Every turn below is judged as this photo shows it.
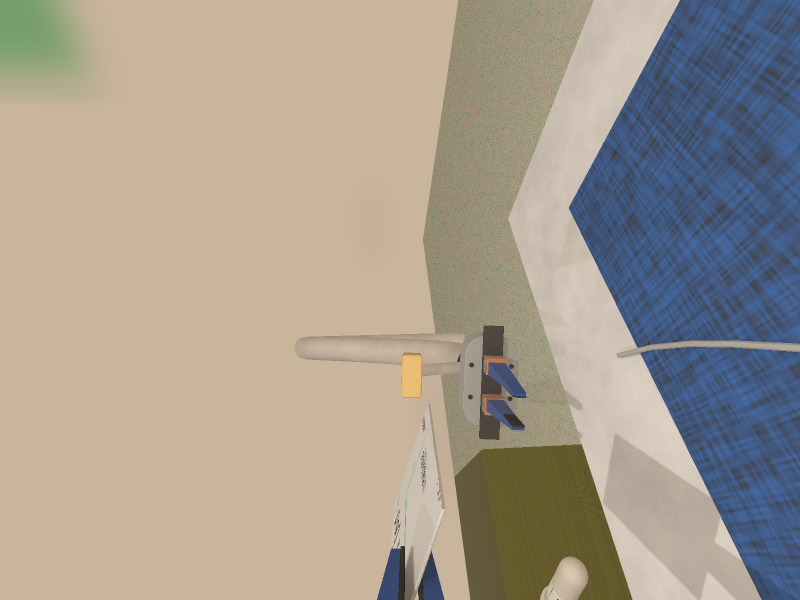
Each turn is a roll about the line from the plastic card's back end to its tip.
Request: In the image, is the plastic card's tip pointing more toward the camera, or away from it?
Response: away

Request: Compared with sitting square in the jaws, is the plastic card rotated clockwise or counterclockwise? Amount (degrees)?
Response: clockwise, 19°
